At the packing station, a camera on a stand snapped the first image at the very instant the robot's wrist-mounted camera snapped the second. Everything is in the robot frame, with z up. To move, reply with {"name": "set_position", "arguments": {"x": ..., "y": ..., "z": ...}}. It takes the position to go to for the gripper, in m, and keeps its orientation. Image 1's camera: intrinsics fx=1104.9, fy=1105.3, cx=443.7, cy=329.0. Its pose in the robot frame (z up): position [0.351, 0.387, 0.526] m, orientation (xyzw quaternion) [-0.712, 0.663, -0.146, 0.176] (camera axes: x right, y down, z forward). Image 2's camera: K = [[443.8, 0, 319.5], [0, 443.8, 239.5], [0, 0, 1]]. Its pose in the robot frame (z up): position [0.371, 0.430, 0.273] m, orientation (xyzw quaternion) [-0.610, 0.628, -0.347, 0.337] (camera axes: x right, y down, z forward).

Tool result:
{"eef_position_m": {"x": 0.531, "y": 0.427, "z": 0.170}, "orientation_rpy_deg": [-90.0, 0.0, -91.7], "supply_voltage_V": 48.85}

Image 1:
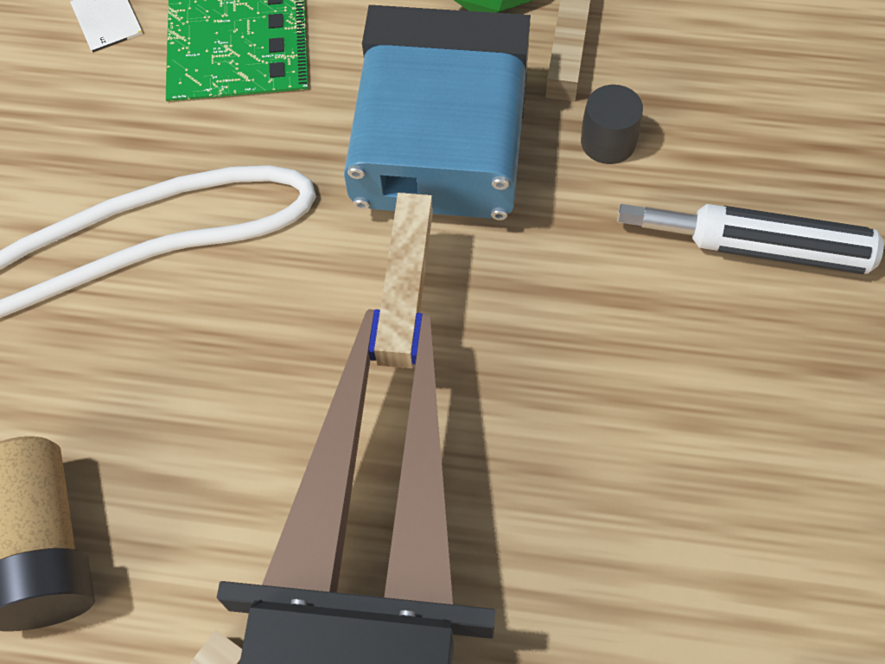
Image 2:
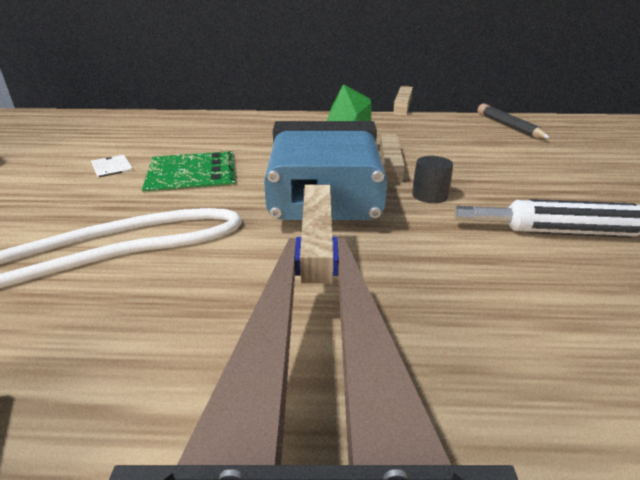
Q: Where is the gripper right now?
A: {"x": 0.531, "y": 0.427, "z": 0.170}
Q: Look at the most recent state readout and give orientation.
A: [-90.0, 0.0, -91.7]
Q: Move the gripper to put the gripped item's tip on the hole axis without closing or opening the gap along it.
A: {"name": "set_position", "arguments": {"x": 0.531, "y": 0.434, "z": 0.169}}
